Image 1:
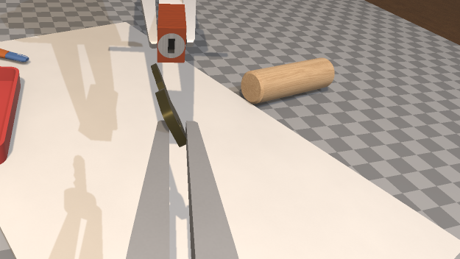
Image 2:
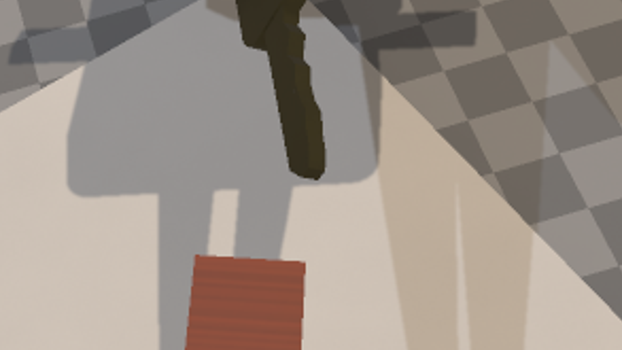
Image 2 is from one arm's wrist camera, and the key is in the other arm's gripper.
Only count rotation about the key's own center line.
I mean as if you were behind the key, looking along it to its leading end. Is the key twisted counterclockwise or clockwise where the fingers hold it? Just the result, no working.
Counterclockwise

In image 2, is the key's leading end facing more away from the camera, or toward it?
Toward

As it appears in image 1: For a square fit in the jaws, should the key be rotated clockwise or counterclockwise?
Clockwise

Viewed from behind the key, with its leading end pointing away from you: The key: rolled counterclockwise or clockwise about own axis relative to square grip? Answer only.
Counterclockwise
